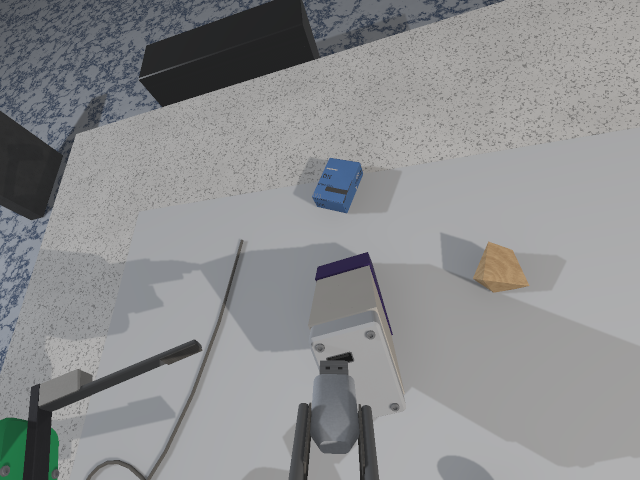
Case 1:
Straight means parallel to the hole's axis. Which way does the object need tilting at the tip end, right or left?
Right
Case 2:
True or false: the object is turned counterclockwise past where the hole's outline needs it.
False
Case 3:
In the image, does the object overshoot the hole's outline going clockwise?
Yes.
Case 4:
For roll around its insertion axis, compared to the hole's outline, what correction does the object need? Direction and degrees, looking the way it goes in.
Counterclockwise 19°
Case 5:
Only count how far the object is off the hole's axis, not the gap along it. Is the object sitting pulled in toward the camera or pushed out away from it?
Pulled in toward the camera, 12.0 mm.
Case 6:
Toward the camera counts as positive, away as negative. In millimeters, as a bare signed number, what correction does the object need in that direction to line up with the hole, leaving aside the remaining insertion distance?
-12.0
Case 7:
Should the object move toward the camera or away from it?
away
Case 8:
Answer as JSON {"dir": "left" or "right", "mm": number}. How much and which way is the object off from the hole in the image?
{"dir": "left", "mm": 2.9}
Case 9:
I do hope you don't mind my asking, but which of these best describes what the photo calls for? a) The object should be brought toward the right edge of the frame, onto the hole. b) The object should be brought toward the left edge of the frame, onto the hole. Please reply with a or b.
a
